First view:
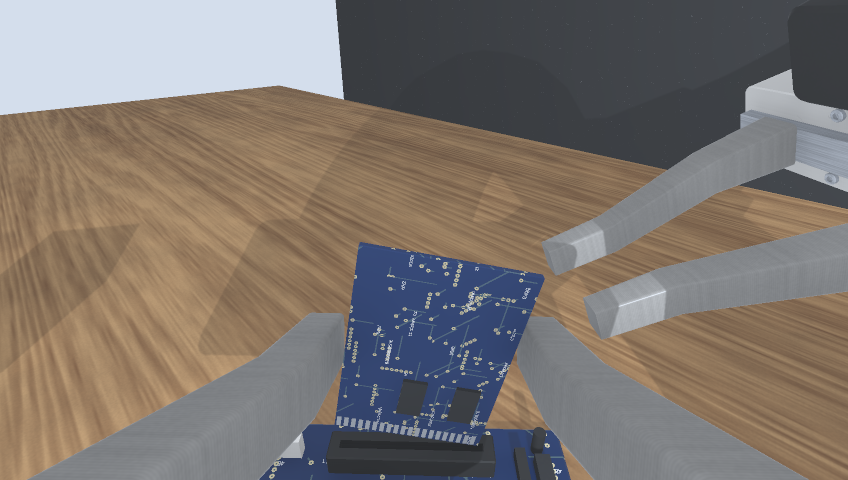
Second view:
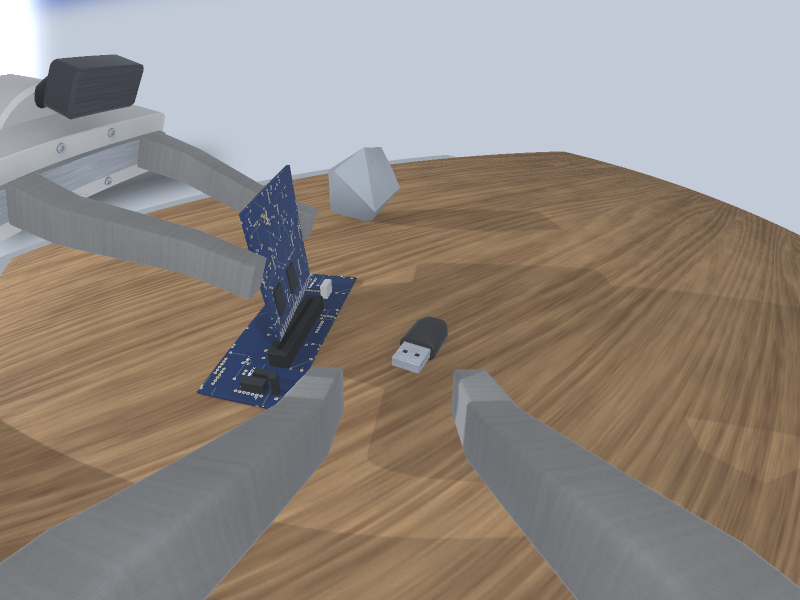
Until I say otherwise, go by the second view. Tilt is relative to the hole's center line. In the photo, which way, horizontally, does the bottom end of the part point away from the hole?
Right
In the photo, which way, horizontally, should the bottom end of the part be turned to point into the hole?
Left
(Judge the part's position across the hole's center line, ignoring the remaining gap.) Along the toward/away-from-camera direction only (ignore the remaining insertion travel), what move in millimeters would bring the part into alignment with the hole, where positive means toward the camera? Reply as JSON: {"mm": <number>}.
{"mm": 1}
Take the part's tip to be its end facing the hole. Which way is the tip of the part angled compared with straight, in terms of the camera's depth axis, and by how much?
Away from the camera, 9°
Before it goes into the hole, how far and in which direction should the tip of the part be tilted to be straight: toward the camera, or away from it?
9° toward the camera
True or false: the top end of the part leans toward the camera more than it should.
True
